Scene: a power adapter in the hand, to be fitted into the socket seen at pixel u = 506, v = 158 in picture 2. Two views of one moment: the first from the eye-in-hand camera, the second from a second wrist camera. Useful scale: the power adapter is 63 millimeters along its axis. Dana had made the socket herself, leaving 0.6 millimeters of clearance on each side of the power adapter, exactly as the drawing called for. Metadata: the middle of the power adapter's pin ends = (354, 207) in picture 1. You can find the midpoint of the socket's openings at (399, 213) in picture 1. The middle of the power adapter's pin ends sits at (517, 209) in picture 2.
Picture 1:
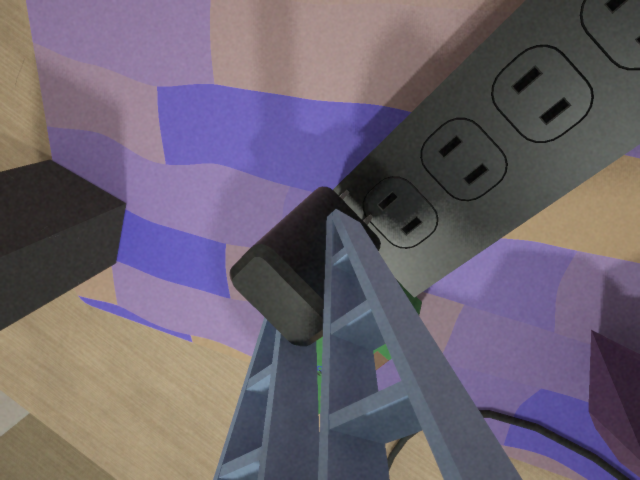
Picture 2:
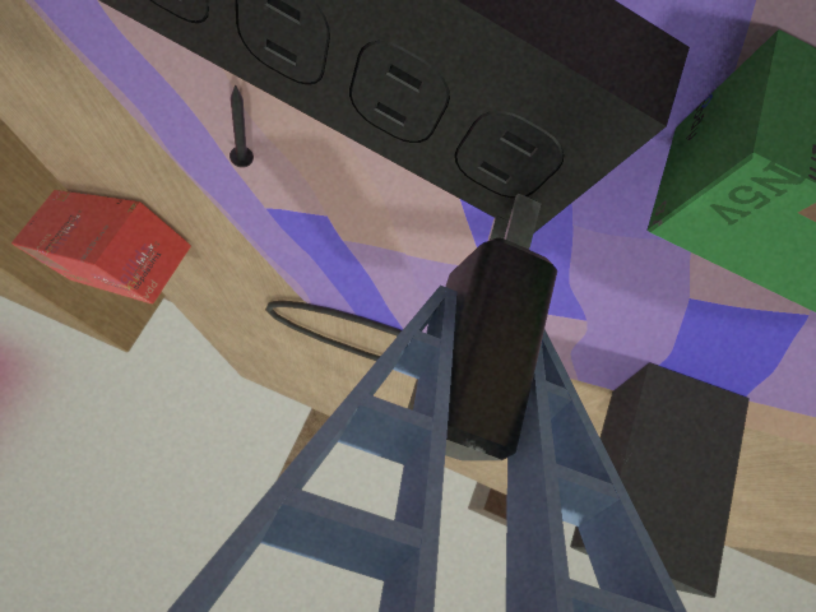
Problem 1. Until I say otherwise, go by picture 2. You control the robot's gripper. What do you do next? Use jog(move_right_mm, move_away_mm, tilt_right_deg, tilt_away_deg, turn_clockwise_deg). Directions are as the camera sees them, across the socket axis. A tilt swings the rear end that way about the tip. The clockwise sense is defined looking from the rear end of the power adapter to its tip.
jog(-7.2, -14.9, -5, -1, 0)
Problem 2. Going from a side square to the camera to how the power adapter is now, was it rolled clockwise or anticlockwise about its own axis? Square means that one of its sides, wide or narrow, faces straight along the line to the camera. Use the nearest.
Clockwise
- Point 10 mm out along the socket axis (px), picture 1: (395, 223)
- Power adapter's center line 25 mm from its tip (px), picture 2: (493, 295)
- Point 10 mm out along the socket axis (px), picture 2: (491, 191)
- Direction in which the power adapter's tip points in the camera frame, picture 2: [0.30, -0.89, 0.35]
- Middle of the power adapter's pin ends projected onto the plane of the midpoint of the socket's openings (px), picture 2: (519, 204)
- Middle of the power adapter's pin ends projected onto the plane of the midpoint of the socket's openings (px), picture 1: (355, 206)
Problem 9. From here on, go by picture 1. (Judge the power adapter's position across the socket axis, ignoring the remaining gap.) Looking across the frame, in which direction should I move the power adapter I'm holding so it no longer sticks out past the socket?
To the right.
